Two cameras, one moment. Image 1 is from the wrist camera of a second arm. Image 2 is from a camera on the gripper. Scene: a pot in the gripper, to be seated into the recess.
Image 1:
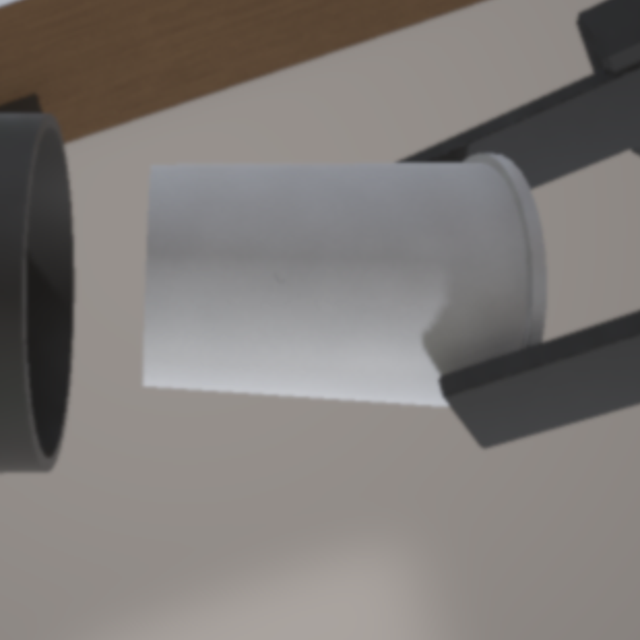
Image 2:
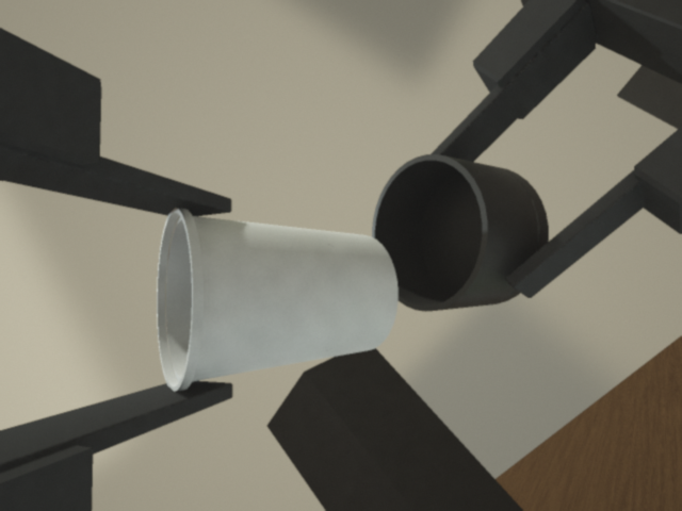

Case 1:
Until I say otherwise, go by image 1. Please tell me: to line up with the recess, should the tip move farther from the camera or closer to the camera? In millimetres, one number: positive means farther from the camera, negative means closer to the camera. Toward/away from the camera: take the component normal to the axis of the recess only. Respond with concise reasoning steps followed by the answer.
Image 1: tip at (147, 274), recess at (54, 289)
Image 2: tip at (360, 292), recess at (420, 233)
Let g be the gap along the axis, d the offset away from image 1's camera, and s the offset downward in image 1
s ≈ -2.1 mm
In image 1 it looks 14.7 mm out along the axis: 0.99 g + 0.14 d = 14.7
In image 2 it looks 18.8 mm across the axis (down is positive): 0.78 d - 0.62 s = 18.8
Solving: g = 11.7 mm, d = 22.4 mm
Answer: -22.4
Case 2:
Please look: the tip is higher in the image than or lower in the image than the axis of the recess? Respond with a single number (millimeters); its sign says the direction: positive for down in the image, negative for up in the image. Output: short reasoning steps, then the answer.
Tip at (147, 274), recess at (54, 289)
Gap along the axis ≈ 11.7 mm
Pushed straight in, it lands at (74, 275)
Its miss has a component of 14.3 px up in the image
Scale that way ≈ 6.89 px/mm
Offset = 14.3 / 6.89 = 2.1 mm
Answer: -2.1
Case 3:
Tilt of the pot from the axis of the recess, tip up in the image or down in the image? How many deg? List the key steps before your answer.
Tip at (147, 274)
50 mm back along its center line: (457, 284)
If it were straight, that would be at (458, 272)
The difference has a component of 12.0 px down in the image
At about 6.21 px/mm, that's 12.0 / 6.21 = 1.9 mm
Its tail end leans asin(1.9 / 50) = 2° that way, so its tip points up in the image
Answer: Up, 2°
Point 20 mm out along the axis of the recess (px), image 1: (206, 288)
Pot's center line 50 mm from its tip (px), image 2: (191, 297)
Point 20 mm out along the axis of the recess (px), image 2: (367, 230)
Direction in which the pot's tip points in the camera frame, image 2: [0.84, 0.02, 0.54]
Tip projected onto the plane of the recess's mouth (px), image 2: (389, 290)
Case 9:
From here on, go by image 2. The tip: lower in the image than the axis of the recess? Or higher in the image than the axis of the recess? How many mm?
Lower, 17.5 mm
